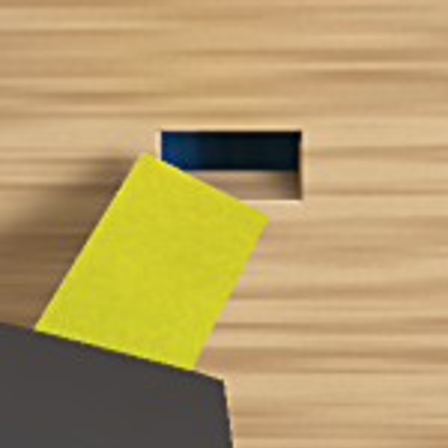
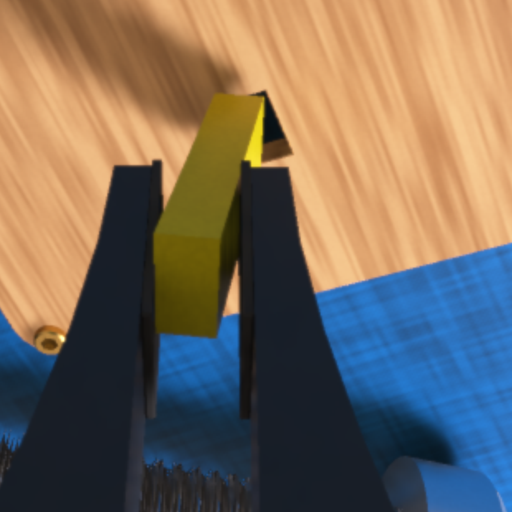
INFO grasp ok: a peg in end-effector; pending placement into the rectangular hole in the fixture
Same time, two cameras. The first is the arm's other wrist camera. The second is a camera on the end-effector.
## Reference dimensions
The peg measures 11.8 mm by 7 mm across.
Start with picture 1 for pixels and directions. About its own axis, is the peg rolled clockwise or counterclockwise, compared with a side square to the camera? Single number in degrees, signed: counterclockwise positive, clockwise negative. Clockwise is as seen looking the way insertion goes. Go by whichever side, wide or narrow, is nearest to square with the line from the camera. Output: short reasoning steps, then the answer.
Across its tip, its midline runs from (130, 180) to (254, 244)
Square to the camera, that would run from (131, 178) to (253, 246)
So it's rolled about 3° counterclockwise
Answer: 3
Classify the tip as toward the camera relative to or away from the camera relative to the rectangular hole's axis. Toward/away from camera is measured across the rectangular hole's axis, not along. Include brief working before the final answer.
Picture 1: tip at (192, 212), rectangular hole at (229, 167)
Picture 2: tip at (237, 133), rectangular hole at (255, 129)
Let g be the gap along the axis, d the offset away from picture 1's camera, and s the offset to the right in picture 1
s ≈ -3.0 mm
In picture 1 it looks 3.9 mm out along the axis: 0.58 g + 0.82 d + 0.01 s = 3.9
In picture 2 it looks -2.6 mm across the axis (right is positive): -0.95 d + 0.3 s = -2.6
Solving: g = 4.2 mm, d = 1.8 mm
Answer: away
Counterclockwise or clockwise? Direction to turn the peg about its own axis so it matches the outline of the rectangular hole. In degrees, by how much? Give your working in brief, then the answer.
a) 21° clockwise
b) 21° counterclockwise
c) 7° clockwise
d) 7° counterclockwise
Across its tip, its midline runs from (130, 180) to (254, 244)
Matched to the rectangular hole, that would run from (126, 200) to (259, 224)
So it's rolled about 21° clockwise
Answer: b
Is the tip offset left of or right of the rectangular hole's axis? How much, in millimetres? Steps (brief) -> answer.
Tip at (192, 212), rectangular hole at (229, 167)
Gap along the axis ≈ 4.3 mm
Pushed straight in, it lands at (193, 182)
Its miss has a component of 35.2 px left
Scale that way ≈ 11.65 px/mm
Offset = 35.2 / 11.65 = 3.0 mm
Answer: left, 3.0 mm
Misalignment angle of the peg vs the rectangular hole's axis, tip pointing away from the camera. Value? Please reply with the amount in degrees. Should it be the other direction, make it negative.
-1
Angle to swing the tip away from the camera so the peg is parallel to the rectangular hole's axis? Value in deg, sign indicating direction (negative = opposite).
1
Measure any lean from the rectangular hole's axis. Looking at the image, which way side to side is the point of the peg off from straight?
Right
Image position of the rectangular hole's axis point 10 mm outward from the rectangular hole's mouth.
(227, 238)
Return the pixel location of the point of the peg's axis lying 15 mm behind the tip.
(131, 320)
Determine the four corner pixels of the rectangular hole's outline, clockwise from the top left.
(157, 132), (301, 131), (300, 202), (159, 202)
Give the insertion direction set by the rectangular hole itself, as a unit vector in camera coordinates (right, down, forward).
[0.07, -0.60, 0.80]
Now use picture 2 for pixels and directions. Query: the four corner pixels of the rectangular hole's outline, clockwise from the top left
(217, 104), (265, 90), (292, 154), (246, 167)
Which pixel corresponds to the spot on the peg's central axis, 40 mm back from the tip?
(196, 255)
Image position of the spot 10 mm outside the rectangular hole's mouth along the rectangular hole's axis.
(255, 171)
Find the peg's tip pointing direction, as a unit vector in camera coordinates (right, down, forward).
[0.13, -0.30, 0.95]
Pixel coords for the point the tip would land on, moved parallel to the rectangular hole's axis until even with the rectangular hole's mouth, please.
(238, 116)
